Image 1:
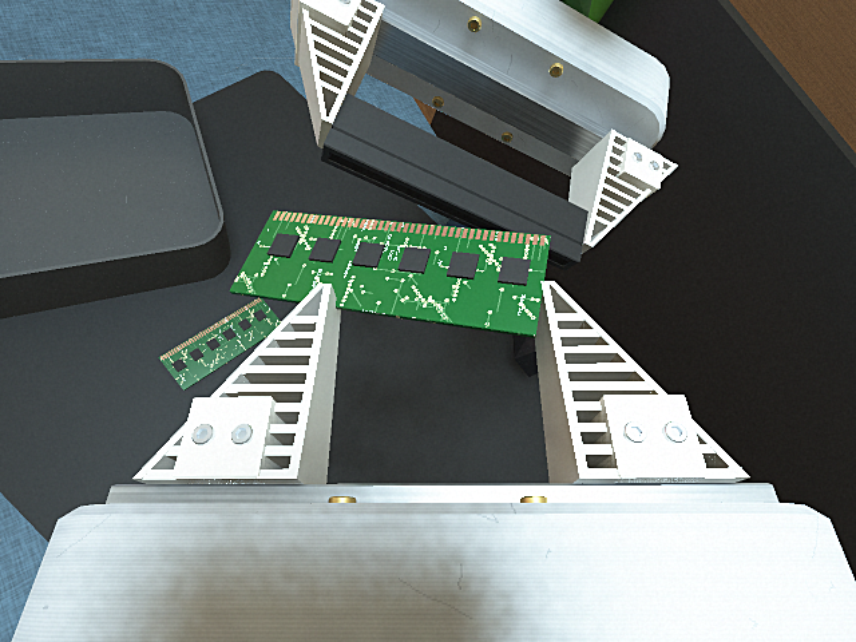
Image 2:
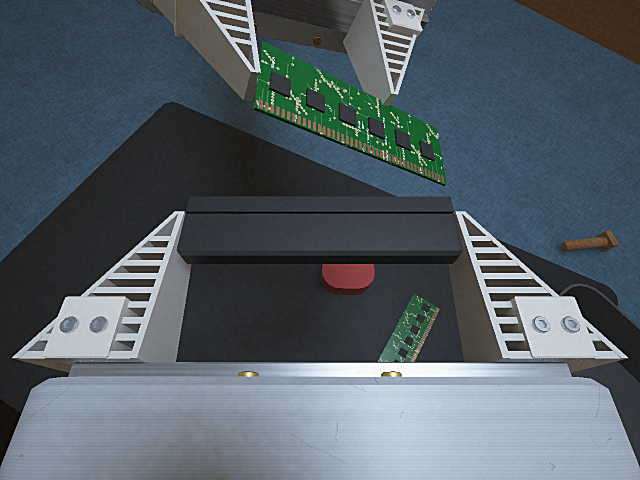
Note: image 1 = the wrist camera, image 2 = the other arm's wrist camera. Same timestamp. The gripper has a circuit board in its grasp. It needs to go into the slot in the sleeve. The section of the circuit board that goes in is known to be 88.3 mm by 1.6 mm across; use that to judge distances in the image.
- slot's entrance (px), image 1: x=455, y=213
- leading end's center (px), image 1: x=401, y=223
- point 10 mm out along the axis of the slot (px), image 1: x=447, y=237
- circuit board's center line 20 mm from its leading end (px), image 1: x=382, y=276
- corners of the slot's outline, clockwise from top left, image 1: x=331, y=153, x=568, y=262, x=562, y=266, x=329, y=160
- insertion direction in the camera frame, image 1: [0.27, -0.89, 0.37]
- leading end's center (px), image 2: x=364, y=152
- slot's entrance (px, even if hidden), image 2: x=320, y=202
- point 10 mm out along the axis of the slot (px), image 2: x=320, y=182
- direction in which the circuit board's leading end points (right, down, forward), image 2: [-0.01, 0.91, -0.41]
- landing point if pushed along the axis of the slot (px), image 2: x=367, y=188
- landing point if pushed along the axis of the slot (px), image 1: x=417, y=178
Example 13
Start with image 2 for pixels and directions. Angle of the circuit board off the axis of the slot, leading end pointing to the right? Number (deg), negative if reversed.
-1
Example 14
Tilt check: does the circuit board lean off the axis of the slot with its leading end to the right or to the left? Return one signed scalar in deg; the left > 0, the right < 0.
1
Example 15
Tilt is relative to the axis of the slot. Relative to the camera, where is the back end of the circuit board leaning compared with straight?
Toward the camera
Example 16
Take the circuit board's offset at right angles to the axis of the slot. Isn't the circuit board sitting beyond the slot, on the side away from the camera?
No
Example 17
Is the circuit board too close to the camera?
Yes.
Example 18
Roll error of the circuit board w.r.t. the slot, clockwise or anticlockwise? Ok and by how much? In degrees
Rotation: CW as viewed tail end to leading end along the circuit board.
29 degrees anticlockwise
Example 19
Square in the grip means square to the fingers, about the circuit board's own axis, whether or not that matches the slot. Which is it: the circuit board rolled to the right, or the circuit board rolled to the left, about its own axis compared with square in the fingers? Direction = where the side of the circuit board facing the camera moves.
right
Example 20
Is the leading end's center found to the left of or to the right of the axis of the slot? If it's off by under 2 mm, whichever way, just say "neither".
right
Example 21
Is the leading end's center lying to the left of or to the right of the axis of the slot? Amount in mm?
18 mm right
